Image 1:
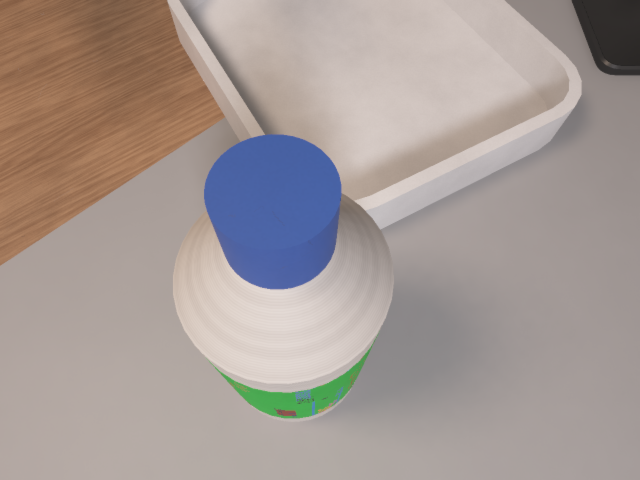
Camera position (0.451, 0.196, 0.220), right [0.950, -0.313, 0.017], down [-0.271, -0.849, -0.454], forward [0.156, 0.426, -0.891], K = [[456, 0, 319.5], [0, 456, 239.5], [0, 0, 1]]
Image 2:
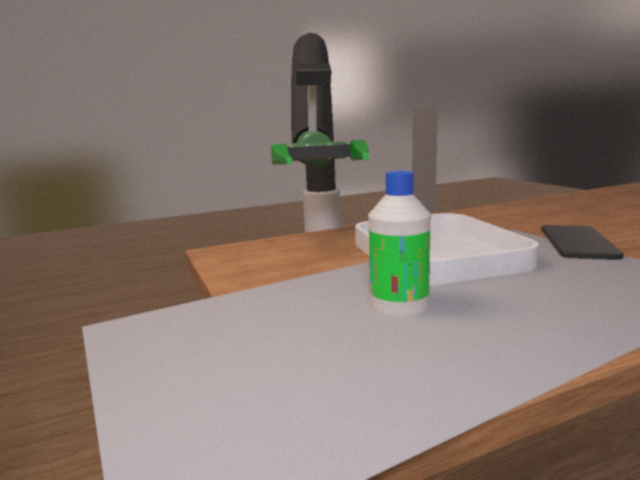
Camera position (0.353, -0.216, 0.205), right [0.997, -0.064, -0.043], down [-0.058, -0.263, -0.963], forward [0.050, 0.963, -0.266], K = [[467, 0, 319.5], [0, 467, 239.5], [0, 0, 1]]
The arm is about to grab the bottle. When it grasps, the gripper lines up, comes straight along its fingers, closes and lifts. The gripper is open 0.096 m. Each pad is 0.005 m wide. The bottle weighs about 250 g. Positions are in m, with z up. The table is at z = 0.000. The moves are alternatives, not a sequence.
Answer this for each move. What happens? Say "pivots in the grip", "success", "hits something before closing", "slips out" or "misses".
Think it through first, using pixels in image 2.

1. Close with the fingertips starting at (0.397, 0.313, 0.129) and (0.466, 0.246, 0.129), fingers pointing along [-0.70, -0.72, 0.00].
Open fingertips: (332, 180) and (405, 185)
Their height above the table: 0.129 m
Way in: a finger hits the bottle at (410, 187).
Answer: hits something before closing

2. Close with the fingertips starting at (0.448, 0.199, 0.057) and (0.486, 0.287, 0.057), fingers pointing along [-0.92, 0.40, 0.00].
Open fingertips: (398, 269) and (414, 242)
Their height above the table: 0.057 m
Way in: clear.
The fingers overlap it by 0.023 m from their tips.
Width at the pads: 0.059 m
Once gripped, the pads press on it about 15° from head-on.
Weight: about 250 g
Center of mass: (399, 252)
The pads can hold that.
Answer: success
